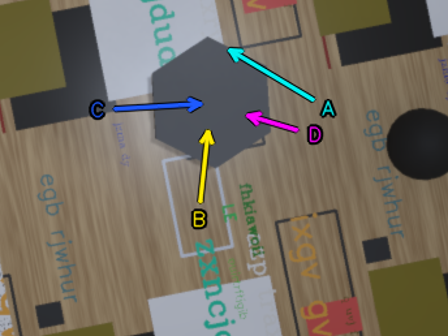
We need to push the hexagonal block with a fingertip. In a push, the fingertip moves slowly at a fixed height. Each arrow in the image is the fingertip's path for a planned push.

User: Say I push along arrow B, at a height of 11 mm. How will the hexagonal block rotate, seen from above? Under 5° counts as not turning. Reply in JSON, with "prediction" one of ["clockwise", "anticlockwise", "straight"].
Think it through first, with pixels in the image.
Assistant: The push goes from [200, 201] to [208, 131].
In the image, it goes mostly up.
The center of mass is at [209, 103].
The push's line passes through the center of mass.
Pushing up, through the center of mass, slides it with almost no turn.
Answer: {"prediction": "straight"}
